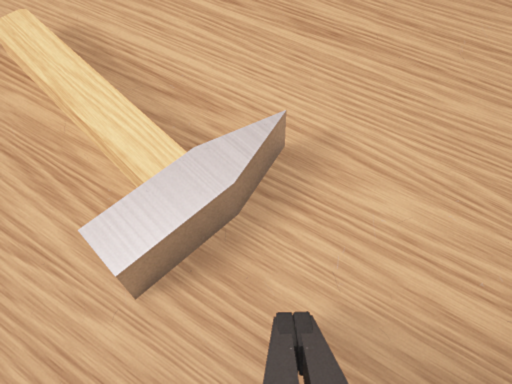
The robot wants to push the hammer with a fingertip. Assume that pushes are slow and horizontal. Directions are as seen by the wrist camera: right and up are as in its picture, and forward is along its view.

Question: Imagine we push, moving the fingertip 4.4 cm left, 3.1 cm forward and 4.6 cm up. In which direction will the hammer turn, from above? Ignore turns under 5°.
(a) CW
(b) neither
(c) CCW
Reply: b
